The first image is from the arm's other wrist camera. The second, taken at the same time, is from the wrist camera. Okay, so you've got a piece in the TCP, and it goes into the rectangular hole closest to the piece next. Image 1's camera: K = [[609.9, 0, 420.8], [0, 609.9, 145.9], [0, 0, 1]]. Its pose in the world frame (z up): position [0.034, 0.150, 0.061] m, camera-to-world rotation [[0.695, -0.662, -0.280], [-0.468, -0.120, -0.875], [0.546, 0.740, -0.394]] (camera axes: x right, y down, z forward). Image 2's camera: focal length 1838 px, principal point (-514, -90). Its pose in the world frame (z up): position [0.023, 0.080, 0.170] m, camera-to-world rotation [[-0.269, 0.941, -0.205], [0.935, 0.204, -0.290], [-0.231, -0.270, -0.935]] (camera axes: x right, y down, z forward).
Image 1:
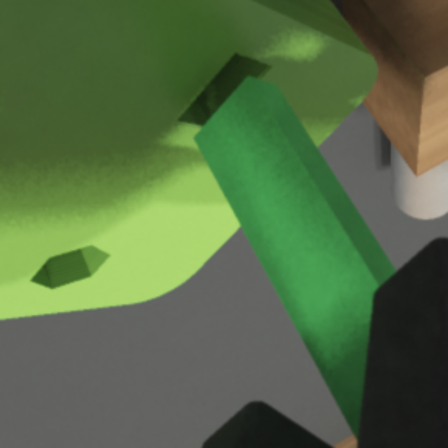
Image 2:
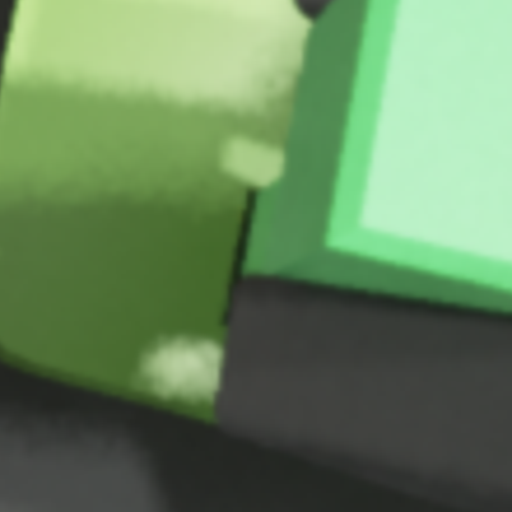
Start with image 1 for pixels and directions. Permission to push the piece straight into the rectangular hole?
Yes. It's lined up and straight, so push it straight in.
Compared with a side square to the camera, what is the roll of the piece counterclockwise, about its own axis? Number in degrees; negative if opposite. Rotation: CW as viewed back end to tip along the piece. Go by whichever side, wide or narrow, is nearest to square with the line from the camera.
32
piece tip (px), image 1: (235, 111)
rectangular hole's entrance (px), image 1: (224, 94)
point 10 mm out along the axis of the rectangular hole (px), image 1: (263, 161)
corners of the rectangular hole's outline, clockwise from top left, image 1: (235, 55), (270, 66), (213, 129), (177, 122)
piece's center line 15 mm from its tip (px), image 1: (298, 217)
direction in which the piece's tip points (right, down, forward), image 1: [-0.54, -0.74, 0.39]
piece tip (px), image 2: (277, 262)
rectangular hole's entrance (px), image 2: (271, 264)
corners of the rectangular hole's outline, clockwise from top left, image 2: (248, 187), (321, 204), (296, 342), (222, 323)
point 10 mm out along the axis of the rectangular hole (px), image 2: (295, 251)
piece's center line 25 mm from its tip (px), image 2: (346, 225)
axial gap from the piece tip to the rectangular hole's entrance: 2.7 mm
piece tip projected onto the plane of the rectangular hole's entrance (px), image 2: (271, 266)
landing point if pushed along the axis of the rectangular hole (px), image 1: (224, 93)
